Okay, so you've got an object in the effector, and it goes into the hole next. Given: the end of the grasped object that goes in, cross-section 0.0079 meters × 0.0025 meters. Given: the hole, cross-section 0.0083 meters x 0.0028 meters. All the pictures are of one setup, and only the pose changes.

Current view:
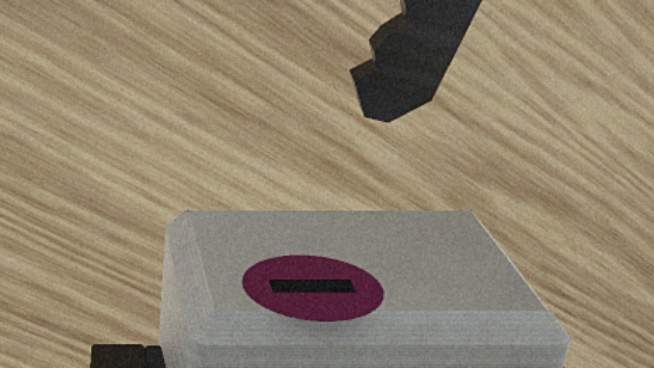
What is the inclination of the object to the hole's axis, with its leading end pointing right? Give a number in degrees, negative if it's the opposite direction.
-15

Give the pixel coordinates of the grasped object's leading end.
(373, 113)

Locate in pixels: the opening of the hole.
(312, 286)

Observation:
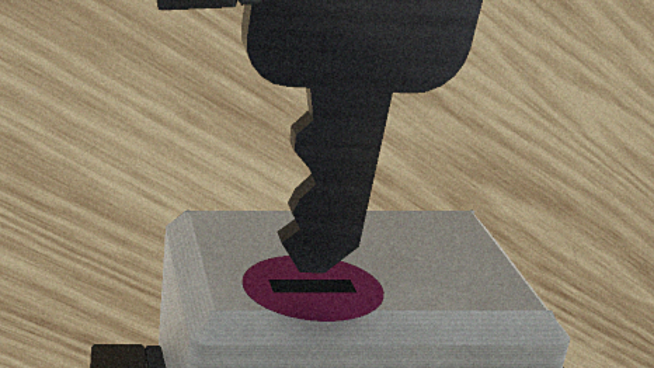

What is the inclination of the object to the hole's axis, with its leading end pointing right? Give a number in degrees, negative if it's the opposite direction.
-3

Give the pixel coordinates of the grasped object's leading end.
(309, 266)

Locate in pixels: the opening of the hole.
(312, 286)

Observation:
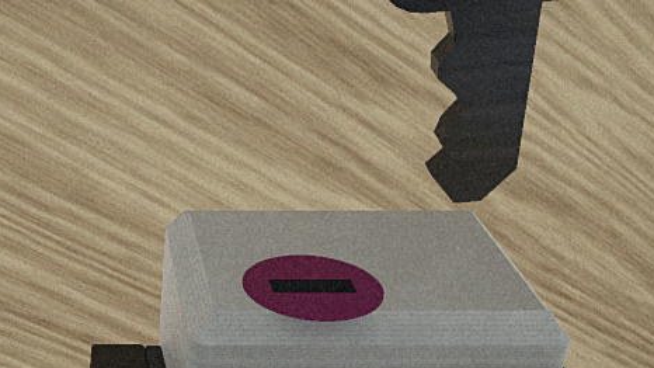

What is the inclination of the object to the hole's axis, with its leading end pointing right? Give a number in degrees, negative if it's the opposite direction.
4

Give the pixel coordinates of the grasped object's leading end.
(463, 195)

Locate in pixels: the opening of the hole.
(312, 286)

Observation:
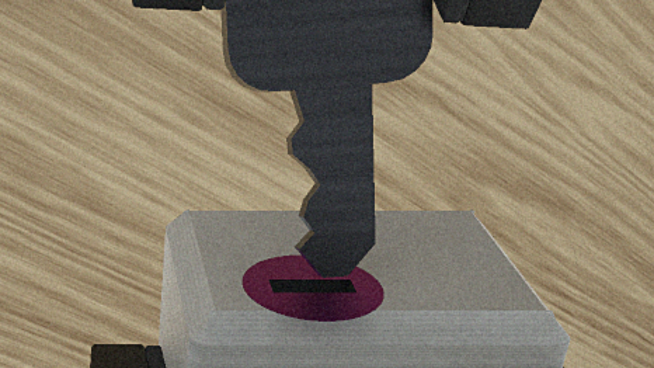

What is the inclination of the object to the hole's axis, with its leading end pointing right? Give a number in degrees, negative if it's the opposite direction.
10

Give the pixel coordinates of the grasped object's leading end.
(332, 275)

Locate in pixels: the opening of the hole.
(312, 286)

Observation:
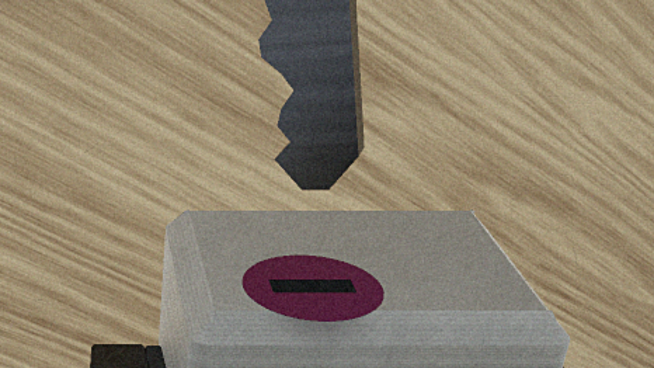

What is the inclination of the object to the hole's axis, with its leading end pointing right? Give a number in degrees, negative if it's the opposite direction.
11

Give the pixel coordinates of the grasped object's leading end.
(318, 185)

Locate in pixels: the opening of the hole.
(312, 286)

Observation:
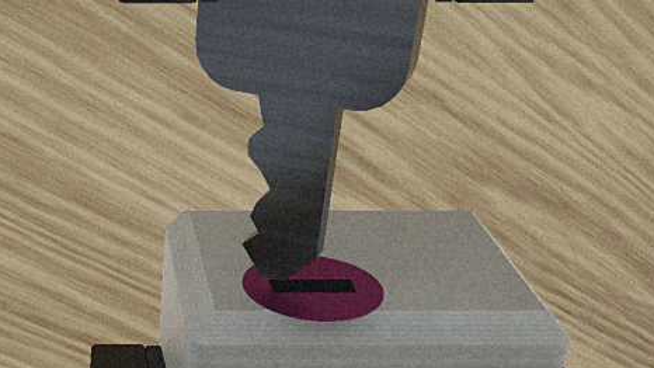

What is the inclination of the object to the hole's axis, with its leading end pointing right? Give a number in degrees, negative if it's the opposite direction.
0

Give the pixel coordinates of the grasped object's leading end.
(276, 273)

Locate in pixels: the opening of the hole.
(312, 286)

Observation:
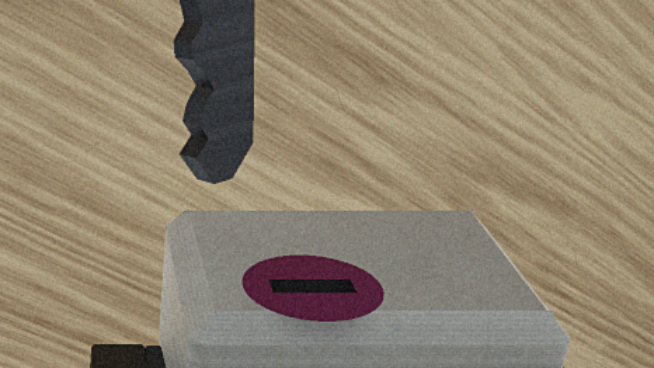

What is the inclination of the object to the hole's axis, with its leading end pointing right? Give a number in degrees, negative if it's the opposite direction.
5

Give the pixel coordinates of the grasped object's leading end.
(214, 179)

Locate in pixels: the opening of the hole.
(312, 286)

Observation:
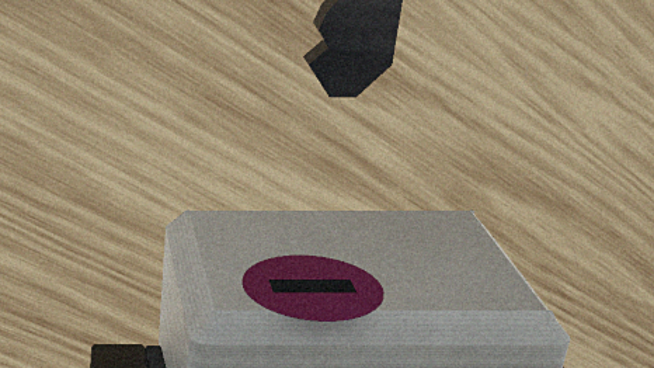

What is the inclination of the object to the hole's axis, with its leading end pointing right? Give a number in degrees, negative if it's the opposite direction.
0

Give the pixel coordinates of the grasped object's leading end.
(339, 93)

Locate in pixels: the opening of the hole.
(312, 286)
